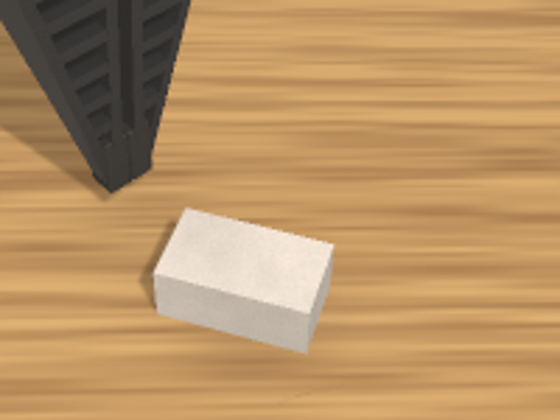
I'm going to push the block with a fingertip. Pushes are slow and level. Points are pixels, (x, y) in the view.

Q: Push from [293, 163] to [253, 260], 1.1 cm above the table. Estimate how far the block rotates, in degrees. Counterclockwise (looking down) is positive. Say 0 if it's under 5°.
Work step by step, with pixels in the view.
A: In the view, it goes mostly down.
The center of mass is at [244, 279].
The push's line passes through the center of mass.
Pushing down, through the center of mass, slides it with almost no turn.
Answer: 0
